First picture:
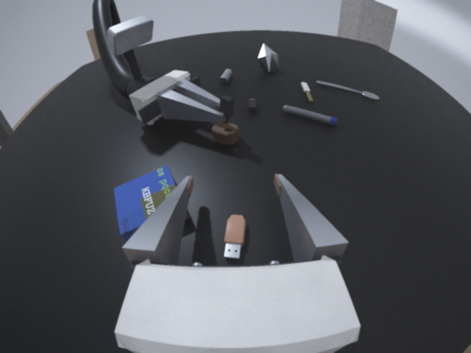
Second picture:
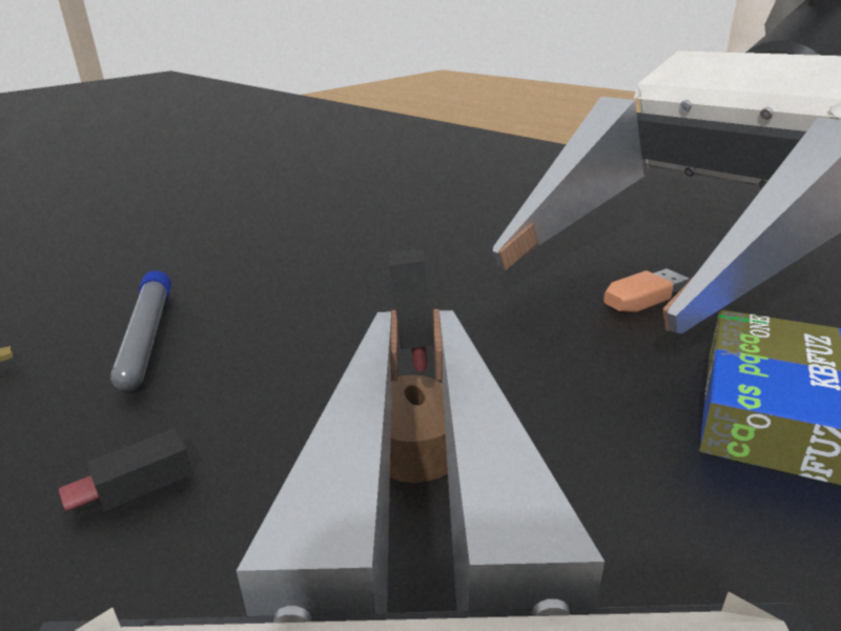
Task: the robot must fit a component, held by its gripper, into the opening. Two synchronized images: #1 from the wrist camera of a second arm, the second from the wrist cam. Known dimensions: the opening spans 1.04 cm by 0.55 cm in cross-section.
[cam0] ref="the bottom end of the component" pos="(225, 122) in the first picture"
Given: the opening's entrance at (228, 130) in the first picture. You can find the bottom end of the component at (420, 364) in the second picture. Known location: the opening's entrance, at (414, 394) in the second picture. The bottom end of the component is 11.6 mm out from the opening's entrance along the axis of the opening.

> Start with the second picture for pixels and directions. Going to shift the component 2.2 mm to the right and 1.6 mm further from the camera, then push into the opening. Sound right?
No. That move goes the wrong way. Tilt the component's top 5° to the right and 7° nearer to the camera, pivoting on its tip. Twist it 13° anticlockwise, as seen from its top. Move the component 2.2 mm to the left and 1.6 mm further from the camera. Then push it straight in.
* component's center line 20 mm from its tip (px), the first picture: (226, 107)
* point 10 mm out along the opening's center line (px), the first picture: (227, 123)
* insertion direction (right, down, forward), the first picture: [0.04, 0.64, 0.77]
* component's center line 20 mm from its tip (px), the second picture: (412, 299)
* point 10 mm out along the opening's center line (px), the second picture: (413, 366)
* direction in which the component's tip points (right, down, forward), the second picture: [0.12, 0.92, 0.38]
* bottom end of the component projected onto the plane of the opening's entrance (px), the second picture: (422, 397)
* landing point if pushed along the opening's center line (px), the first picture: (225, 130)
